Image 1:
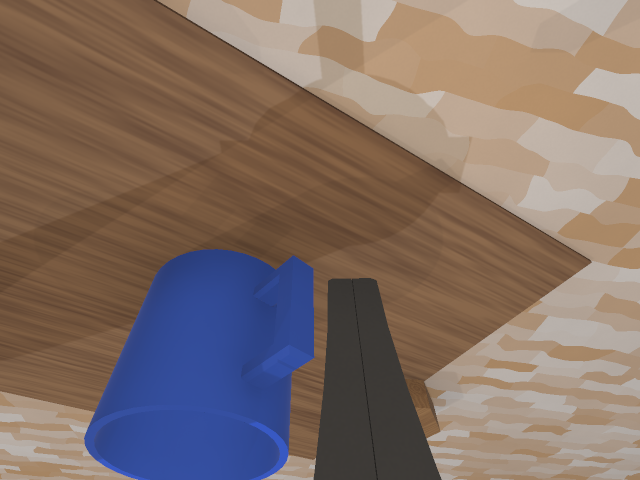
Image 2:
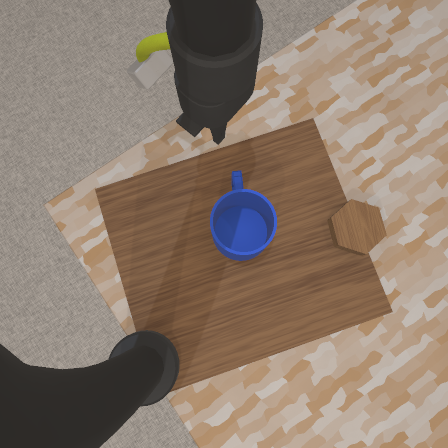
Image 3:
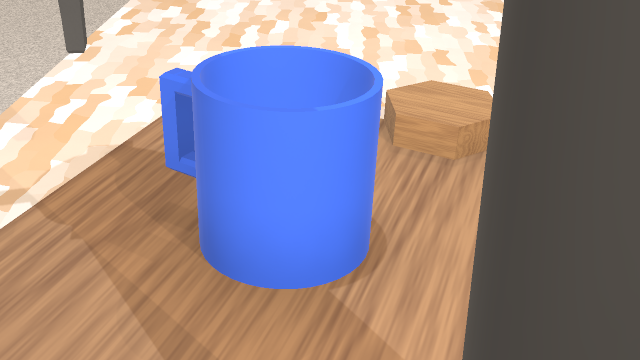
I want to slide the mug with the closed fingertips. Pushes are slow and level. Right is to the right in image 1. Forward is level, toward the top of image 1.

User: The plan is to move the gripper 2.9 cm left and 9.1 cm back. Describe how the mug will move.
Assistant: It slides, and turns clockwise by about 25° (seen from above).

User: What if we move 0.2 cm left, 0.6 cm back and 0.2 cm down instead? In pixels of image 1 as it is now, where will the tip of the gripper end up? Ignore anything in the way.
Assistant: (343, 296)

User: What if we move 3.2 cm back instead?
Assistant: (345, 354)

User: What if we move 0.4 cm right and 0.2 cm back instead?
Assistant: (365, 292)

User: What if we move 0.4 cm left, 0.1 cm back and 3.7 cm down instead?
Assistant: (331, 211)
